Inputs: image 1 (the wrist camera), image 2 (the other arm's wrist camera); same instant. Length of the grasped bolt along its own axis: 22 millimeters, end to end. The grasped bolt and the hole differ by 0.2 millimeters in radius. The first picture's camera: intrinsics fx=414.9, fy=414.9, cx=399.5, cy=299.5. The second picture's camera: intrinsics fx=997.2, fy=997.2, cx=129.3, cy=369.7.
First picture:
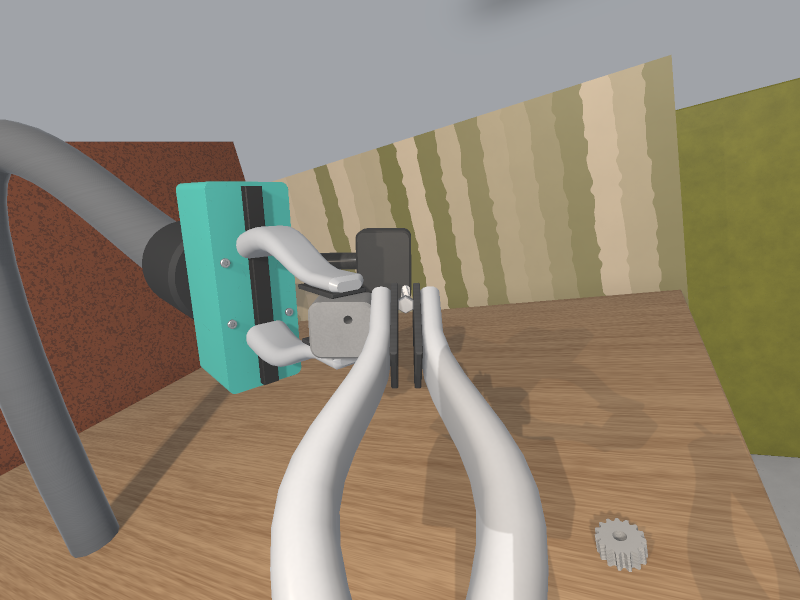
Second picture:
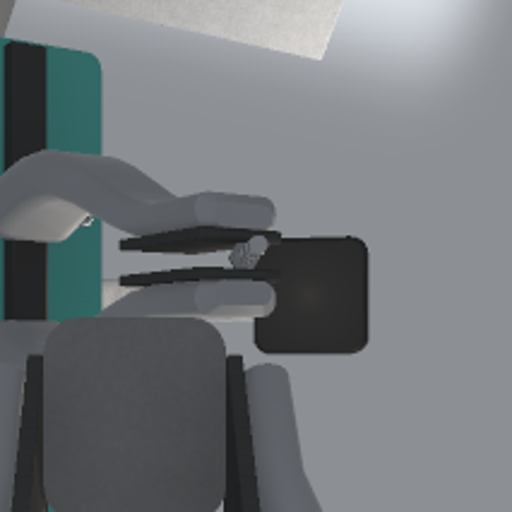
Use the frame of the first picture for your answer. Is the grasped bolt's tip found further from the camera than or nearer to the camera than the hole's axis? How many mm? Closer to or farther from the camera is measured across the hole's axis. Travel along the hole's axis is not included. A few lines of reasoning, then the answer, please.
Tip at (405, 289), hole at (347, 319)
Gap along the axis ≈ 10.6 mm
Pushed straight in, it lands at (405, 282)
Its miss has a component of 49.4 px nearer to the camera
Scale that way ≈ 2.52 px/mm
Offset = 49.4 / 2.52 = 19.6 mm
So: nearer, 19.6 mm
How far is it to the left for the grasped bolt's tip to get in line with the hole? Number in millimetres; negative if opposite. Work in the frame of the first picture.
18.2
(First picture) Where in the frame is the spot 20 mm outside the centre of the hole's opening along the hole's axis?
(340, 337)
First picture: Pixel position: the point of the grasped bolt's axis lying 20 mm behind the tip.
(405, 303)
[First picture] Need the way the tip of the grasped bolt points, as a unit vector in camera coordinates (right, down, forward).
[0.02, -0.25, 0.97]
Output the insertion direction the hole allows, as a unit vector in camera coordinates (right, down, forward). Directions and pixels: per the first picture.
[0.01, -0.25, 0.97]
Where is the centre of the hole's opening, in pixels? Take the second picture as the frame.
(167, 393)
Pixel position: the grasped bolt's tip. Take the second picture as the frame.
(258, 244)
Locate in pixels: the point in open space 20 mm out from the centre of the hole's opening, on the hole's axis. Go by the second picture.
(162, 387)
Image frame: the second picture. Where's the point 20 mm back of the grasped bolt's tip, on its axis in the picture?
(244, 257)
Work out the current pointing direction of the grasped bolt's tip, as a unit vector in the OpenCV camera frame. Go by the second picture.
[0.00, 0.02, -1.00]
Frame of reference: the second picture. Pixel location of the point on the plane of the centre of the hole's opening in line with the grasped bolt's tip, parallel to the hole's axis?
(268, 237)
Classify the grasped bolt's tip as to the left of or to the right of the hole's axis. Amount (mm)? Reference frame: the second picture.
right, 14.5 mm
